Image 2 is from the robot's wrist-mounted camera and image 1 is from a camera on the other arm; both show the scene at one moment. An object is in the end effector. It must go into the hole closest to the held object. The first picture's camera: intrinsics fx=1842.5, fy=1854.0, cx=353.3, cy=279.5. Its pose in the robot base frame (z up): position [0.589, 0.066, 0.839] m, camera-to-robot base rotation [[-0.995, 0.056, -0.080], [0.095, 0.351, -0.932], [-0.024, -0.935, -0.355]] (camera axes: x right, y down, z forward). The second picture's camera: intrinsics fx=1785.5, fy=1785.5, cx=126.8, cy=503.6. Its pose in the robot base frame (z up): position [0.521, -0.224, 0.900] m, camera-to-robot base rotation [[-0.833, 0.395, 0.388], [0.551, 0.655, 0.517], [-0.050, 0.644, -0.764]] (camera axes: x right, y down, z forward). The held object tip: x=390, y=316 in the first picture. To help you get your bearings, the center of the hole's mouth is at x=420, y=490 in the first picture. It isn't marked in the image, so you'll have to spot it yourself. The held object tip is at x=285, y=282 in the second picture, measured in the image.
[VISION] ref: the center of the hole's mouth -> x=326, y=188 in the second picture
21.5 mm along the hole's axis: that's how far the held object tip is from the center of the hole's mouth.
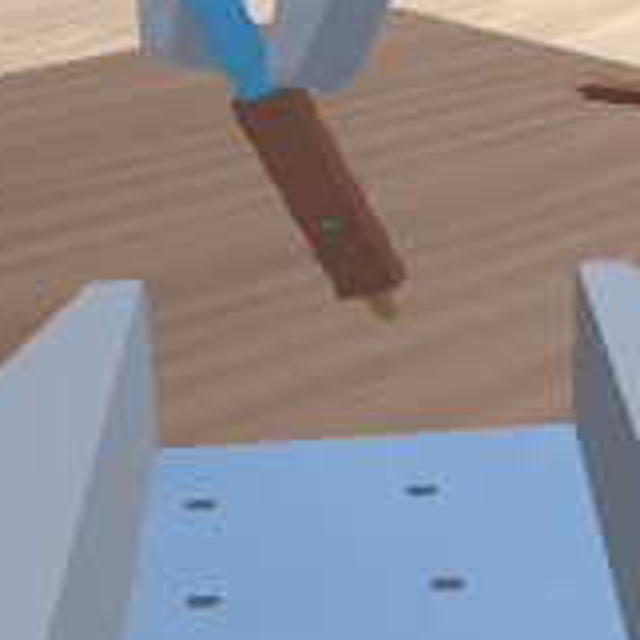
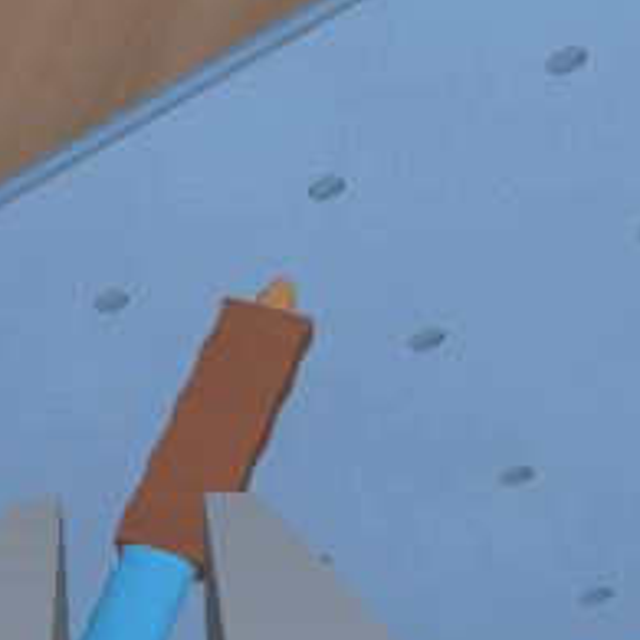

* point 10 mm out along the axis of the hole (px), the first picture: x=420, y=416
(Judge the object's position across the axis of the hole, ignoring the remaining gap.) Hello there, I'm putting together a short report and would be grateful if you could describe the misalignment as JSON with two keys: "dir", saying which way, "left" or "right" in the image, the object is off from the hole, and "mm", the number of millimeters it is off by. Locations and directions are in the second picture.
{"dir": "left", "mm": 4.5}
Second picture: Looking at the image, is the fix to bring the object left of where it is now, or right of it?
The fix is to bring it right.
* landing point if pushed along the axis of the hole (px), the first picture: x=393, y=476
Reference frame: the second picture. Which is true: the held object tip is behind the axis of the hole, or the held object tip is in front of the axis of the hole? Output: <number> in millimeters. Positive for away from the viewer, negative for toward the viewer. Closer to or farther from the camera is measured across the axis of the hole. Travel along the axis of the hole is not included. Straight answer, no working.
-2.5
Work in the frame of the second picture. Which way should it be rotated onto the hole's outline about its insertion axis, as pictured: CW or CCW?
CCW
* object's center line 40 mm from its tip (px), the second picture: x=129, y=625
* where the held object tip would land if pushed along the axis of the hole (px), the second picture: x=281, y=170
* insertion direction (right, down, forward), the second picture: [0.05, -0.64, 0.76]
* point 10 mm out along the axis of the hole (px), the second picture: x=329, y=238
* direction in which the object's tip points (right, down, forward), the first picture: [0.45, 0.79, 0.41]
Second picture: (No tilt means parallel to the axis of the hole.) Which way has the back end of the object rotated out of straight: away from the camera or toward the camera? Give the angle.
Away from the camera, 16°
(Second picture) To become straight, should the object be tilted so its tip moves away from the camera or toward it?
It should be tilted so its tip moves away from the camera.
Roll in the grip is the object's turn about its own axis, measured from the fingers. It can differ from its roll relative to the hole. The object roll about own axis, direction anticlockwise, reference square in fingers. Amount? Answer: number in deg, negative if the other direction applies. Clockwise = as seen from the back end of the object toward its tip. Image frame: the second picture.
4
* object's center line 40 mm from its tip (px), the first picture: x=233, y=37
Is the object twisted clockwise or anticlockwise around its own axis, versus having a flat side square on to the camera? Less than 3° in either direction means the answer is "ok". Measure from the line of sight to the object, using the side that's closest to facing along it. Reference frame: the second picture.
anticlockwise
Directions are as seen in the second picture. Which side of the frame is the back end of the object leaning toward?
Left
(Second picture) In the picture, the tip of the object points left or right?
right
